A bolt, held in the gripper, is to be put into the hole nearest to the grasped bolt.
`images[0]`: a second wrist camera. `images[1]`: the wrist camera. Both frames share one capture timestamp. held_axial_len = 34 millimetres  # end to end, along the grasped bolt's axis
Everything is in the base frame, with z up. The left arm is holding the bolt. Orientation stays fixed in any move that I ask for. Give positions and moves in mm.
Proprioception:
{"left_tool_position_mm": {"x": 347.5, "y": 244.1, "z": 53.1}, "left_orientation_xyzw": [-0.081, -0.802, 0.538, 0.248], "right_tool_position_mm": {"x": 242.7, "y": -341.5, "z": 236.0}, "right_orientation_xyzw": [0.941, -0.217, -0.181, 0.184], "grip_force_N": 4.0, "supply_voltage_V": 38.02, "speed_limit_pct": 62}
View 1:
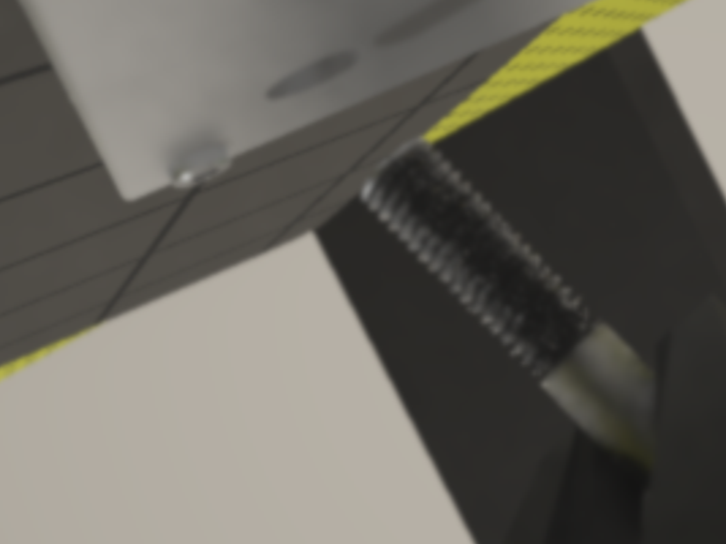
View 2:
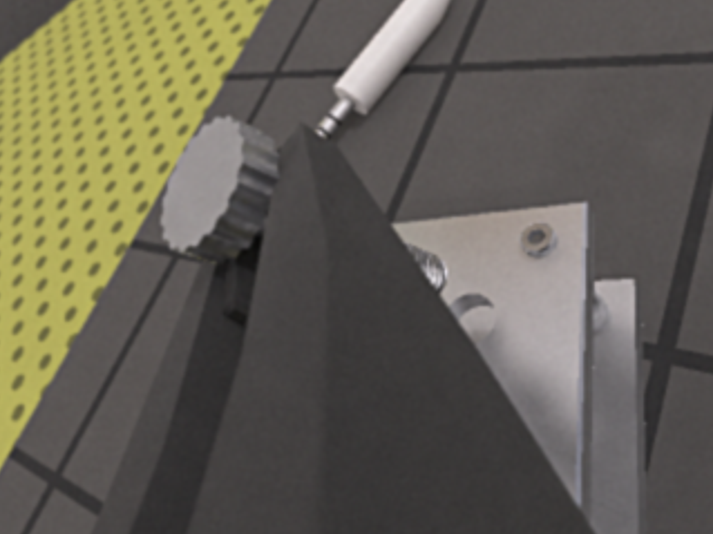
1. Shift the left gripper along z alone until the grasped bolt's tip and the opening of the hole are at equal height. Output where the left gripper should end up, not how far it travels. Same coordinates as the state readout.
{"x": 347.5, "y": 244.1, "z": 45.9}
